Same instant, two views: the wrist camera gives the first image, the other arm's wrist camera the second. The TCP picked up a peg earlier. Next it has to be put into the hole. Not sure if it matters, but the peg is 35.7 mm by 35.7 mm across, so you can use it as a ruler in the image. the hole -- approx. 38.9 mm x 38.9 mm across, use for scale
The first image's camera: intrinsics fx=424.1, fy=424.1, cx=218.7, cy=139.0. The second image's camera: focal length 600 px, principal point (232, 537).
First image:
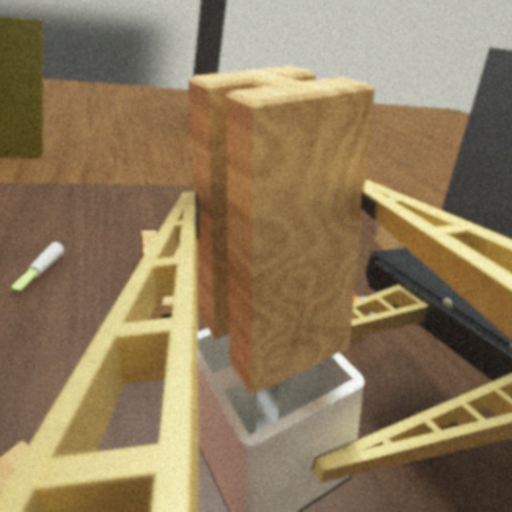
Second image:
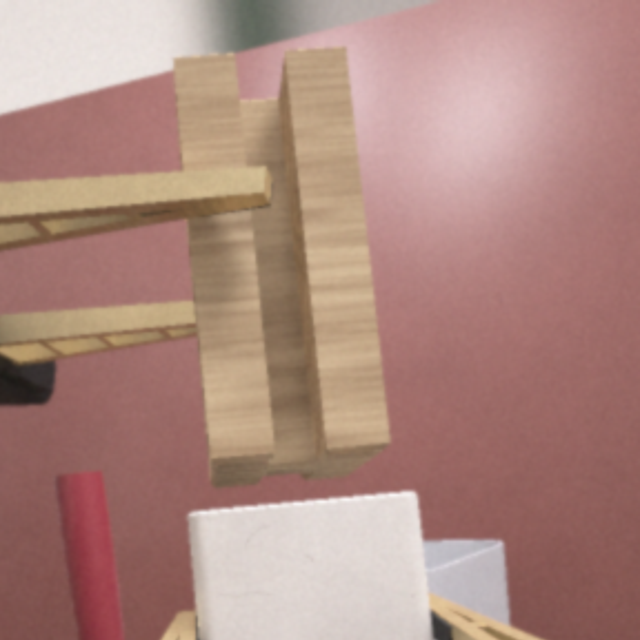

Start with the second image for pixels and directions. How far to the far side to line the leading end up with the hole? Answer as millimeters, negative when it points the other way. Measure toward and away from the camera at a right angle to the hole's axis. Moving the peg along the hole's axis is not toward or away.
0.4

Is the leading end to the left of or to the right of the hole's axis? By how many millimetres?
1.0 mm right

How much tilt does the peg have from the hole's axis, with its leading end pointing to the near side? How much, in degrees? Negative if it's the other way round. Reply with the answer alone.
0

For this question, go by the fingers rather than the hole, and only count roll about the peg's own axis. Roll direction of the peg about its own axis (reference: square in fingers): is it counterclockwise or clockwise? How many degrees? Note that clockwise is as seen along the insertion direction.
23° counterclockwise
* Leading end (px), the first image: (269, 333)
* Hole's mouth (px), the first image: (269, 358)
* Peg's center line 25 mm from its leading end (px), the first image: (271, 270)
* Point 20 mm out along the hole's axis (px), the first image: (270, 310)
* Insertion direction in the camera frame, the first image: [0.02, 0.95, 0.32]
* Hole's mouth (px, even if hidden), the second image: (289, 513)
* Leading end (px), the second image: (289, 471)
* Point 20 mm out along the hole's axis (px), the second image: (281, 426)
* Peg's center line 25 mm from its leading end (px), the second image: (278, 363)
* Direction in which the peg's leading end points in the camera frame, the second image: [0.10, 0.99, -0.05]
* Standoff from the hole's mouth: 9.4 mm
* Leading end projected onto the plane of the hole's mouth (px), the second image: (294, 512)
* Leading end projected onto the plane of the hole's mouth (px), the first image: (269, 356)

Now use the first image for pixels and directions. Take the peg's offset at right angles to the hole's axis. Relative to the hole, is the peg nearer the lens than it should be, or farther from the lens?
Farther

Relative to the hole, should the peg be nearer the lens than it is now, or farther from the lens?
Nearer

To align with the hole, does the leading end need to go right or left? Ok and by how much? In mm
0.1 mm right
